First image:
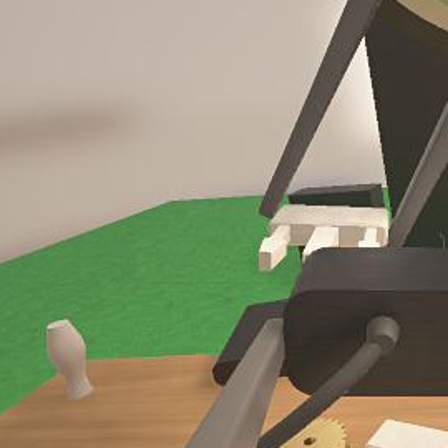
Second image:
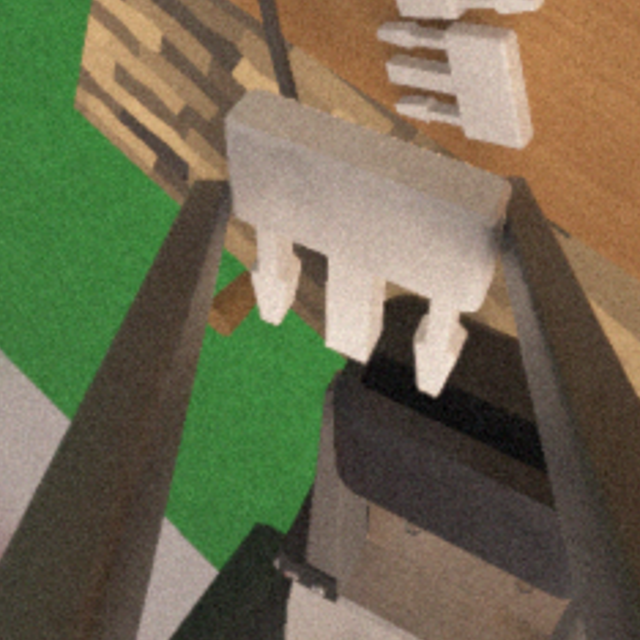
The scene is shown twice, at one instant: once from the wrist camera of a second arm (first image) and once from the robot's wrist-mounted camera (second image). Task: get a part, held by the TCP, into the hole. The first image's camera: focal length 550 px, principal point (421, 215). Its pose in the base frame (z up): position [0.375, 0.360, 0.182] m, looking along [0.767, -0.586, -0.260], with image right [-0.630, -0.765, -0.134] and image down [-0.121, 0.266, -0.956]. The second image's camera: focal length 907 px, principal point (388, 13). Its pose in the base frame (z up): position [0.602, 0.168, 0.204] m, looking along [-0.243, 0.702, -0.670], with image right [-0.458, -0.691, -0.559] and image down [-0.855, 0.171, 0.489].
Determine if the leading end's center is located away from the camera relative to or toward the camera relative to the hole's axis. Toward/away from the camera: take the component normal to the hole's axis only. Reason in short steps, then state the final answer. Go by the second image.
The second image: leading end at (353, 340), hole at (465, 413)
The first image: leading end at (315, 263), hole at (386, 278)
Let g be the gap along the axis, d the offset away from the second image's camera, and s the offset to the right in the second image
s ≈ -20.4 mm
In the second image it looks 6.7 mm out along the axis: 0.42 g + 0.9 d + 0.13 s = 6.7
In the first image it looks 3.5 mm out along the axis: 0.43 g - 0.87 d - 0.25 s = 3.5
Solving: g = 8.9 mm, d = 6.2 mm
=> away
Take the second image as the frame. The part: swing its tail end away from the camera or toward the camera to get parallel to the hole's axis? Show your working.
If it were straight, the part would be seen about 28° from end-on
It's seen about 31° from end-on
Its tail end leans 31 - 28 = 3° away from the camera, so its leading end points toward the camera
=> toward
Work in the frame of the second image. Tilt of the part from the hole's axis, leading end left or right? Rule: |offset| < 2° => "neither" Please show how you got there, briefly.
Leading end at (353, 340)
30 mm back along its center line: (359, 233)
If it were straight, that would be at (353, 240)
The difference has a component of 4.9 px right
At about 6.61 px/mm, that's 4.9 / 6.61 = 0.7 mm
Its tail end leans asin(0.7 / 30) = 1° that way, so its leading end points left
=> neither
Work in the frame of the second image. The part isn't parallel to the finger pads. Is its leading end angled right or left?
left
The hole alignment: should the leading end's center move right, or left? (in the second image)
right
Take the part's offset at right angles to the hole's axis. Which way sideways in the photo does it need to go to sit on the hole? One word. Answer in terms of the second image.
right
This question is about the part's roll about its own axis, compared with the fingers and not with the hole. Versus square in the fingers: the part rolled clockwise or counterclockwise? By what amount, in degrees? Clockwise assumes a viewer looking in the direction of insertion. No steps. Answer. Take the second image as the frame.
clockwise, 25°
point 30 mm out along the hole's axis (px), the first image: (388, 240)
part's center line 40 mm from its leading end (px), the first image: (332, 224)
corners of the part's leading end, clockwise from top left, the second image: (276, 289), (450, 365), (437, 396), (259, 317)
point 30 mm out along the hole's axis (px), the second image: (482, 323)
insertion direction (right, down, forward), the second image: [-0.03, 0.74, 0.67]
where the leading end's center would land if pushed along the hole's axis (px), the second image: (353, 365)
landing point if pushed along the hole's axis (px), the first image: (310, 275)
